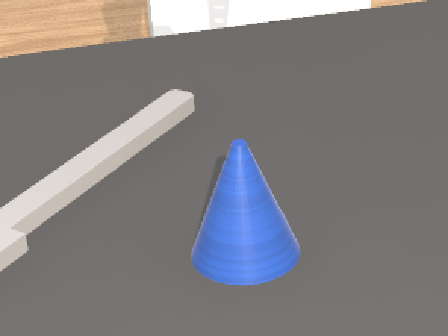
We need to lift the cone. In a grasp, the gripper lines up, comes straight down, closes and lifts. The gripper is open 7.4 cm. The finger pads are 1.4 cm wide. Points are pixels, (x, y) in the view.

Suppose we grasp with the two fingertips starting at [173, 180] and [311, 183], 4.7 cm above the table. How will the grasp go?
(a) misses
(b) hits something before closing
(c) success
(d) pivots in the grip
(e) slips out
c
